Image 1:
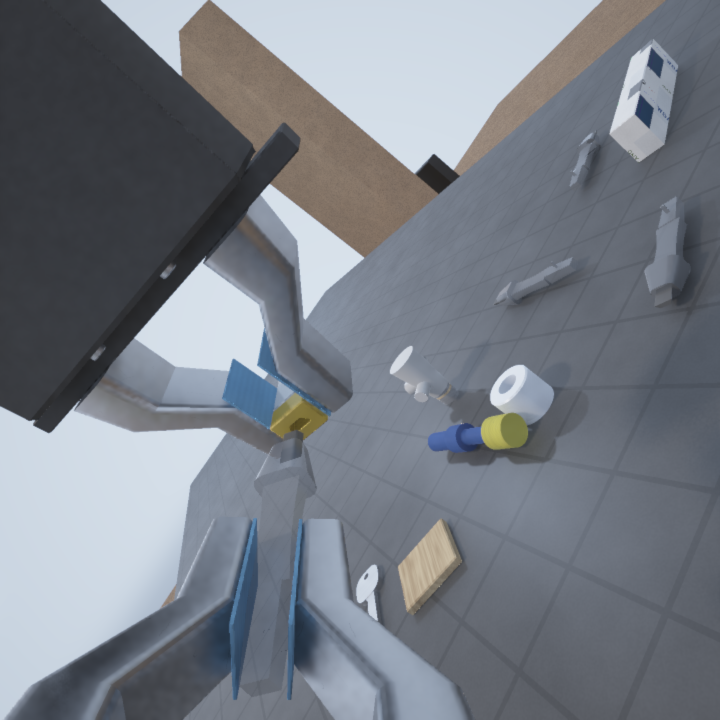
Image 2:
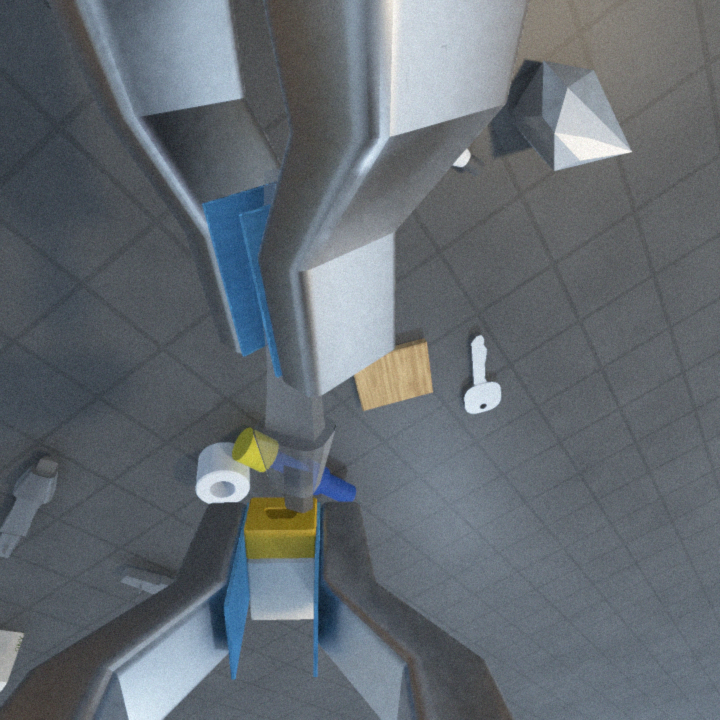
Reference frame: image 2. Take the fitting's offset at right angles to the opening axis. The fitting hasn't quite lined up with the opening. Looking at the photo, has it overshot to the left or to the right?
It has overshot to the right.
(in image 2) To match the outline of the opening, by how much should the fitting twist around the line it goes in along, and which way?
Anticlockwise, 22.4°.
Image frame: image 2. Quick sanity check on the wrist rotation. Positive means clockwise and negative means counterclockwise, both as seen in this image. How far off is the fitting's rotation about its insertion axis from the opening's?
22.4°
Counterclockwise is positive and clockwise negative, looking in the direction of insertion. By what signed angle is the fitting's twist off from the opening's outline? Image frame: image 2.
-22.4°
